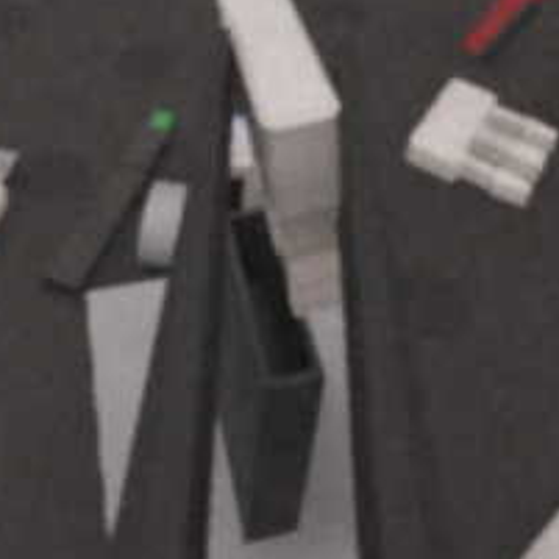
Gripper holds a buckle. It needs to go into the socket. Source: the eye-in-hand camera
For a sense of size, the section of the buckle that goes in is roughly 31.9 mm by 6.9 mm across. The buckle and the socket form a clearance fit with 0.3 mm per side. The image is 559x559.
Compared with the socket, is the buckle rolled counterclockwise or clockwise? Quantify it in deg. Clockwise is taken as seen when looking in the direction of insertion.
Clockwise, 2°

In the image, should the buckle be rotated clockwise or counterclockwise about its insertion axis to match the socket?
counterclockwise

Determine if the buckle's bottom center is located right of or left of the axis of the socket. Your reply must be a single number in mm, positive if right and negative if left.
+3

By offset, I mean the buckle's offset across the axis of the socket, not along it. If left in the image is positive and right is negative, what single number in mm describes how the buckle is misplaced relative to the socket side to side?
-3 mm

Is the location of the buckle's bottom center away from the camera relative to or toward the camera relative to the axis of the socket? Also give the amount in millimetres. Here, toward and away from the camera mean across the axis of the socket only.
Toward, 9 mm

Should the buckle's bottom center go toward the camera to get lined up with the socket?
No

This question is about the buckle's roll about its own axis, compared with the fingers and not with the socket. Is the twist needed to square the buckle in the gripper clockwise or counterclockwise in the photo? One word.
clockwise

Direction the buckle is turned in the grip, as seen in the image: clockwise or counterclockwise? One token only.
counterclockwise

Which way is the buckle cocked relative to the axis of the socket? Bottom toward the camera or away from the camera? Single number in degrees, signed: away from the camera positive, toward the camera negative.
-4

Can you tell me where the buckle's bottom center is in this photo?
[294, 235]

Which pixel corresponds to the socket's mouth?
[268, 287]

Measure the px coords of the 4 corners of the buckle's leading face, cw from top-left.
[254, 178], [294, 169], [343, 304], [295, 317]

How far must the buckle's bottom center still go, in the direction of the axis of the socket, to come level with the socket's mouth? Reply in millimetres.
25 mm

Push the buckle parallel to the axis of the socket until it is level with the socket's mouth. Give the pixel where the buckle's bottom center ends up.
[281, 335]
